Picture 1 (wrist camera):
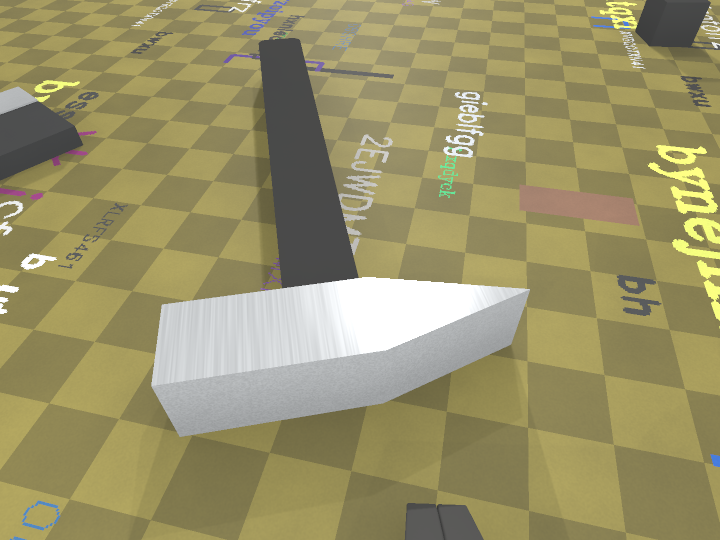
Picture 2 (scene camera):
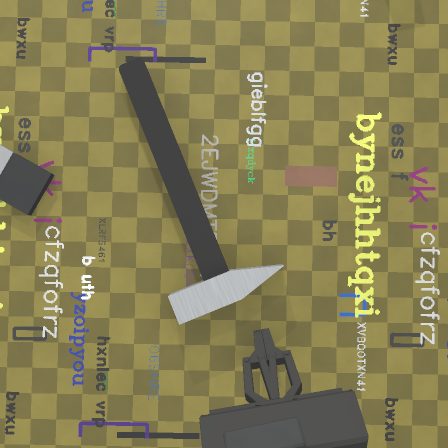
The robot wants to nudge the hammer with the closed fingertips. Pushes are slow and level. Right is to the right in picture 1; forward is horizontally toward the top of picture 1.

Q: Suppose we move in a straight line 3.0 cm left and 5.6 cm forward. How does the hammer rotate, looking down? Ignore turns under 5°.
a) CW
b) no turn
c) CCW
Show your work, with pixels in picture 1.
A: The push goes from (436, 526) to (333, 356).
In picture 1, it goes mostly up.
The center of mass is at (314, 314). Projected to the push's height, it's at (316, 331).
The push's line passes through the center of mass.
Pushing up, through the center of mass, slides it with almost no turn.
Answer: b
